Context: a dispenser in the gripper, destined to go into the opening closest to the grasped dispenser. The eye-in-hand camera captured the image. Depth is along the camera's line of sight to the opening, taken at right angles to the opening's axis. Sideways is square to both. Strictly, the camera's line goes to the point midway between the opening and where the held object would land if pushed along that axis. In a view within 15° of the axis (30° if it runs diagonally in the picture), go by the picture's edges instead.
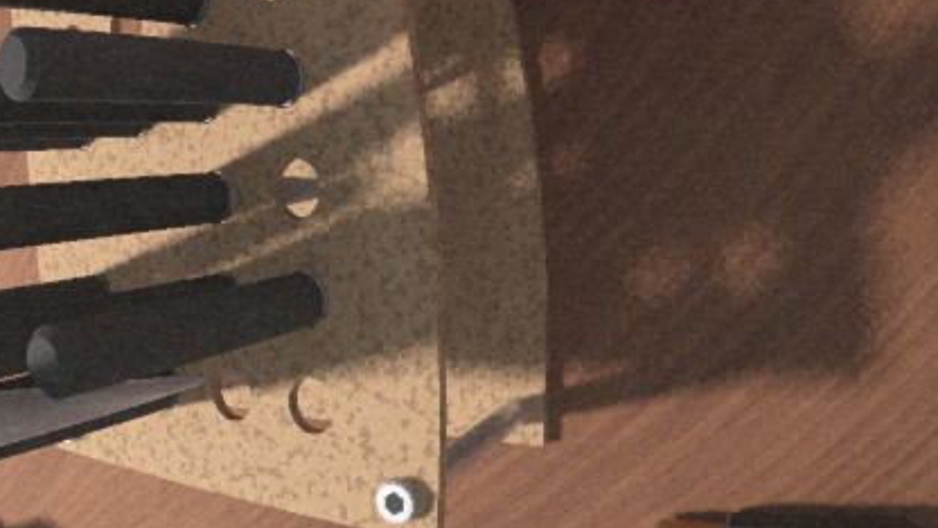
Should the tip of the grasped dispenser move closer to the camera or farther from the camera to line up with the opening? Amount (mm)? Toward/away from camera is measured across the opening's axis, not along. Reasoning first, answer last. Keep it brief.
Tip at (201, 378), opening at (231, 395)
Gap along the axis ≈ 2.5 mm
Pushed straight in, it lands at (212, 375)
Its miss has a component of 11.5 px farther from the camera
Scale that way ≈ 4.67 px/mm
Offset = 11.5 / 4.67 = 2.5 mm
=> Closer, 2.5 mm

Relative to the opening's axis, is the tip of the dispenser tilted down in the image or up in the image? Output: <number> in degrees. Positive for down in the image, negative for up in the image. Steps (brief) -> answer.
Tip at (201, 378)
30 mm back along its center line: (40, 410)
If it were straight, that would be at (38, 427)
The difference has a component of 15.0 px up in the image
At about 7.82 px/mm, that's 15.0 / 7.82 = 1.9 mm
Its tail end leans asin(1.9 / 30) = 4° that way, so its tip points down in the image
=> 4

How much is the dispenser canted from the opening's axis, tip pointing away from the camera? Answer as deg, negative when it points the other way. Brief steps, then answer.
Tip at (201, 378)
30 mm back along its center line: (40, 410)
If it were straight, that would be at (38, 427)
The difference has a component of 6.4 px closer to the camera
At about 4.15 px/mm, that's 6.4 / 4.15 = 1.5 mm
Its tail end leans asin(1.5 / 30) = 3° that way, so its tip points farther from the camera
=> 3
